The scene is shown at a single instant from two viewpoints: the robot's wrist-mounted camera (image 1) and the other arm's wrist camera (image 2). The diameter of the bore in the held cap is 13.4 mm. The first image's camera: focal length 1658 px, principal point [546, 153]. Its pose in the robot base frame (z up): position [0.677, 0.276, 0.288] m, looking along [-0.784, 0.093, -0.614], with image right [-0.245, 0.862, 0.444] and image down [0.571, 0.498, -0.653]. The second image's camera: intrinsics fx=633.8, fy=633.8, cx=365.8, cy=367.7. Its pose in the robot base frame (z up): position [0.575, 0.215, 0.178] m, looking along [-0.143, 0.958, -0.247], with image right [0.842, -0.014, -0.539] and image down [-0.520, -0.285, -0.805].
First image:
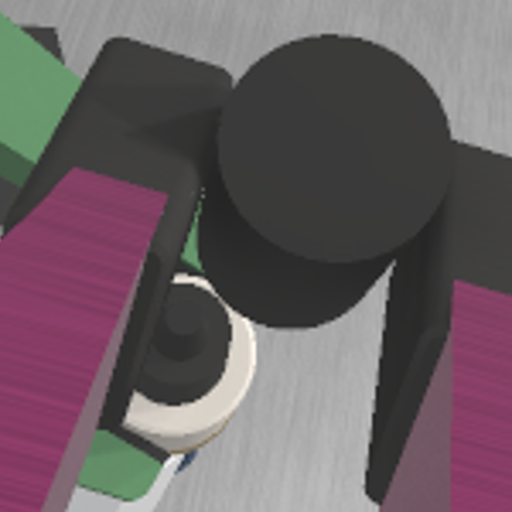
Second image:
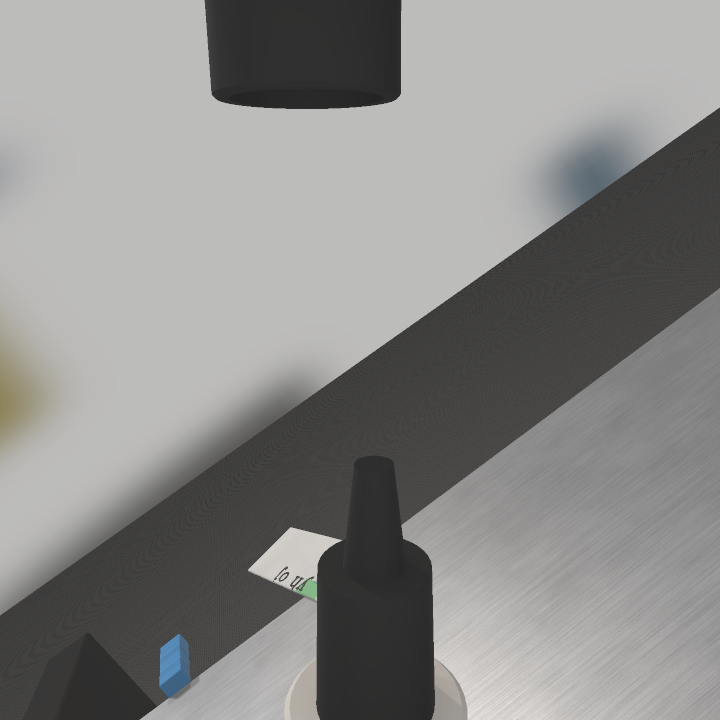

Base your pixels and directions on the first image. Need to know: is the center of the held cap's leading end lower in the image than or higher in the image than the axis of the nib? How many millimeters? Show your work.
Leading end at [291, 237], nib at [184, 317]
Gap along the axis ≈ 31.9 mm
Pushed straight on, it lands at [260, 299]
Its miss has a component of 21.1 px toward the top of the picture
Scale that way ≈ 9.6 px/mm
Offset = 21.1 / 9.6 = 2.2 mm
=> higher, 2.2 mm
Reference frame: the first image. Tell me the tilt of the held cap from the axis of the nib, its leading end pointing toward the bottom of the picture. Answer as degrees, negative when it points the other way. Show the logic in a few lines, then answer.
Leading end at [291, 237]
30 mm back along its center line: [335, 149]
If it were straight, that would be at [335, 149]
The difference has a component of 0.0 px toward the top of the picture
At about 13.99 px/mm, that's 0.0 / 13.99 = 0.0 mm
Its rear end leans asin(0.0 / 30) = 0° that way
=> 0
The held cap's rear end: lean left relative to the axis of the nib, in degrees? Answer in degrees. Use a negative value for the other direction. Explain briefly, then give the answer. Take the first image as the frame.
Leading end at [291, 237]
30 mm back along its center line: [335, 149]
If it were straight, that would be at [335, 149]
The difference has a component of 0.0 px right
At about 14.5 px/mm, that's 0.0 / 14.5 = 0.0 mm
Its rear end leans asin(0.0 / 30) = 0° that way
=> 0
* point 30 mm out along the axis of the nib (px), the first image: [198, 262]
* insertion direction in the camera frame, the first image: [-0.25, 0.25, 0.94]
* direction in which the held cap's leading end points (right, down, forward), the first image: [-0.25, 0.25, 0.94]
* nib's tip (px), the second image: [373, 463]
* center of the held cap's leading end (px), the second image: [307, 99]
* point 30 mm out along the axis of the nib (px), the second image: [371, 116]
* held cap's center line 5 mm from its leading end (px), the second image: [305, 35]
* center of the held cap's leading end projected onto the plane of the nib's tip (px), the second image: [318, 440]
